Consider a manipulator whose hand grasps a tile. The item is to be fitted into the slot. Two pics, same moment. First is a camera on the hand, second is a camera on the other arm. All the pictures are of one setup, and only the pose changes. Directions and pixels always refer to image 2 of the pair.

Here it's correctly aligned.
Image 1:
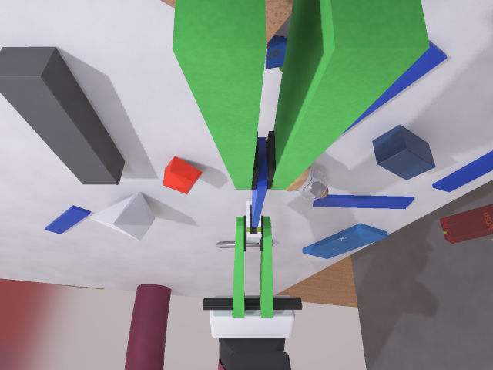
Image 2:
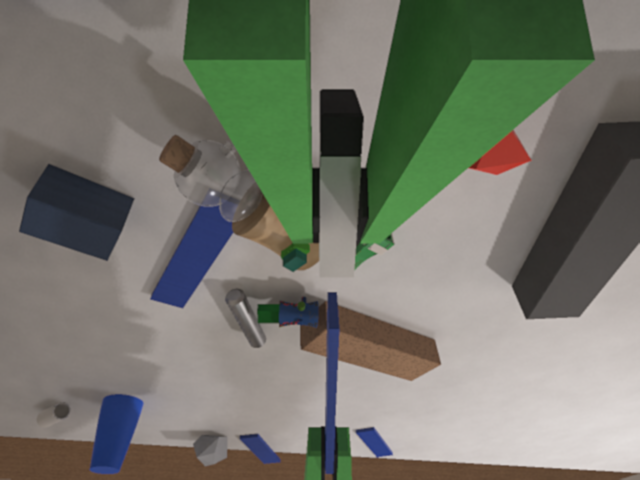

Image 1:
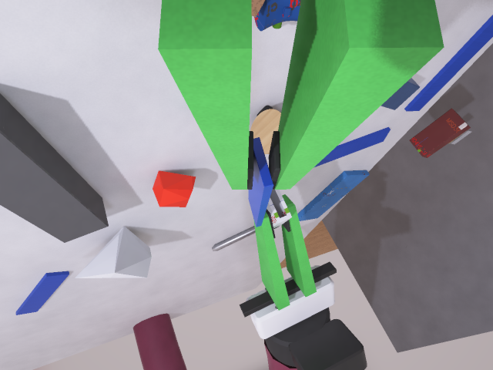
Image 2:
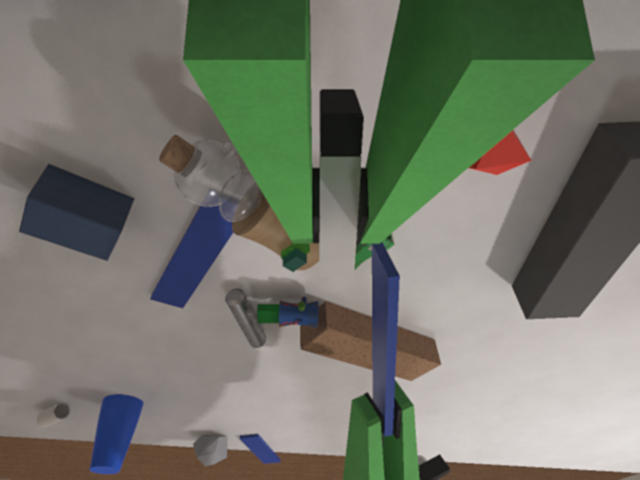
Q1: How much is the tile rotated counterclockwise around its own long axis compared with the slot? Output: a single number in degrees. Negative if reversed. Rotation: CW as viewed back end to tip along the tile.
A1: -9
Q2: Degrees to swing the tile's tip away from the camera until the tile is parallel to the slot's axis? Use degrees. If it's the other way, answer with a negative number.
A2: 4

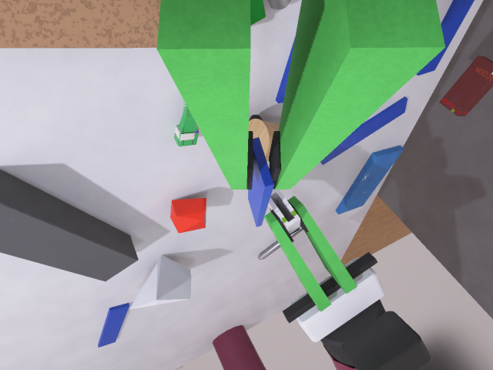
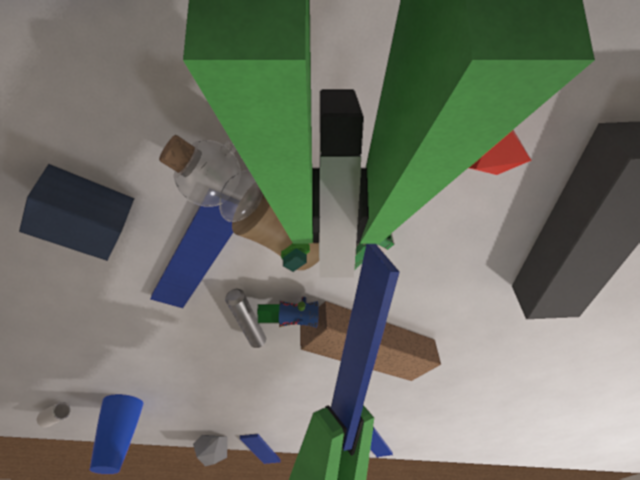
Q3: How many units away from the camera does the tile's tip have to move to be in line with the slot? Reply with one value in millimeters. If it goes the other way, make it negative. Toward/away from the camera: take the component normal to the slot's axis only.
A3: -8.7
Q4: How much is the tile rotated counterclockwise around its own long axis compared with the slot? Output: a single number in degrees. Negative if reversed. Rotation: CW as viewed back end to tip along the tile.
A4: -17
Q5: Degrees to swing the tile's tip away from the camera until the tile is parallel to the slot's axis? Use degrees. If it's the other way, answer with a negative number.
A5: -5

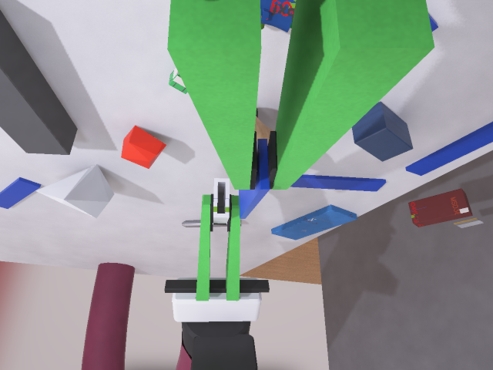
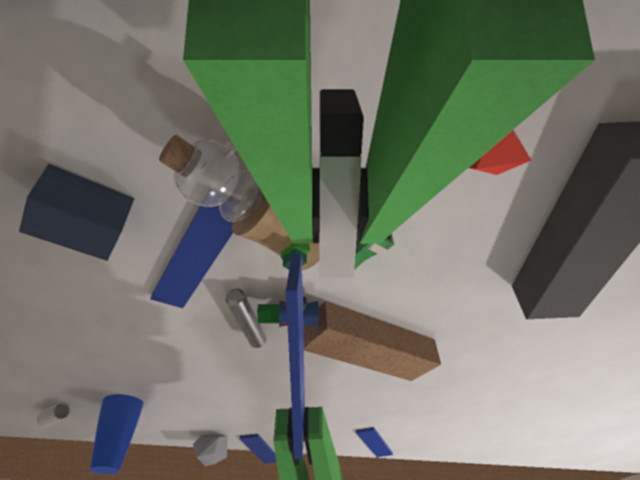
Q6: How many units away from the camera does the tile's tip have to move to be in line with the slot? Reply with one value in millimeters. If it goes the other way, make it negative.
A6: 4.7
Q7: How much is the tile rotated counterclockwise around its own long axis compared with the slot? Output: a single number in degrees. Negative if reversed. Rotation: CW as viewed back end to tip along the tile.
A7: 2
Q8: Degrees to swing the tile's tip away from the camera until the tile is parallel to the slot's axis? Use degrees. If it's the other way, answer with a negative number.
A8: 0

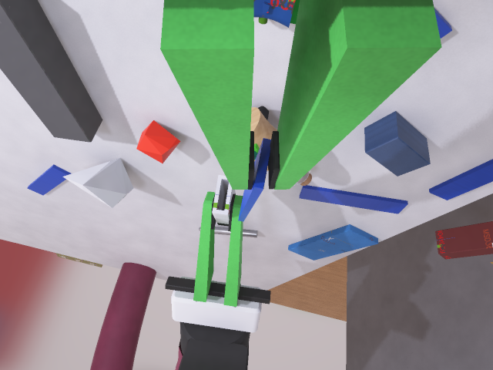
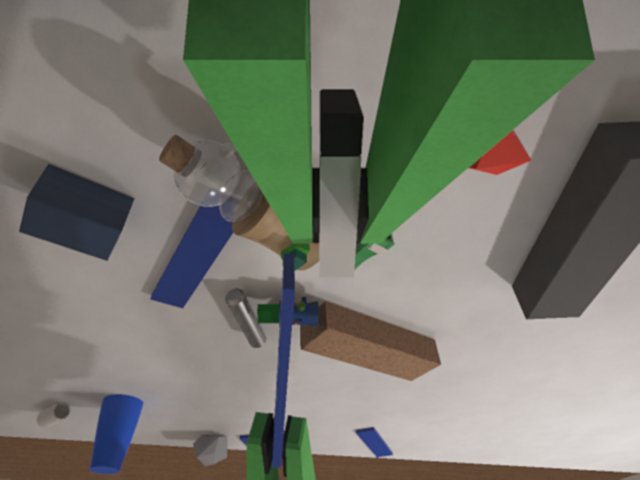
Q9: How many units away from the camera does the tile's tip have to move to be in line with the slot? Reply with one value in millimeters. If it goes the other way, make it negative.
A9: 6.8
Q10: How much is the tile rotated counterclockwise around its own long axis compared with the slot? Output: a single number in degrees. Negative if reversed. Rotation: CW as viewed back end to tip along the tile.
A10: -3
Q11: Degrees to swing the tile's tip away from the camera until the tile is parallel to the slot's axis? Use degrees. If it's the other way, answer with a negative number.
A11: -2
